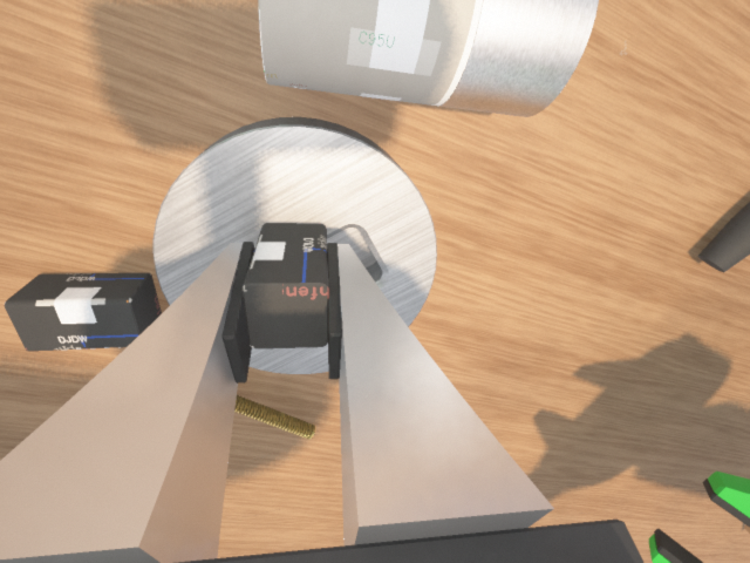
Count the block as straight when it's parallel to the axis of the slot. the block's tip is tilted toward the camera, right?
yes
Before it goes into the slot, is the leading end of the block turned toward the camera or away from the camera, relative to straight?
toward
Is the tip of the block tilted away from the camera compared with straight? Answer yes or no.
no
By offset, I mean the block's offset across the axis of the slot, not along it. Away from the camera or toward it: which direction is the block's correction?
Away from the camera.
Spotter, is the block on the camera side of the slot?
Yes
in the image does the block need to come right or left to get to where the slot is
right
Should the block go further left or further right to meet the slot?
right
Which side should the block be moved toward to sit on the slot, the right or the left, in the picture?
right
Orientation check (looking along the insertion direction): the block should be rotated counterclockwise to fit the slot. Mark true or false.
True
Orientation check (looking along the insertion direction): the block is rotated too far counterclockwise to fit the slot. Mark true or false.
False
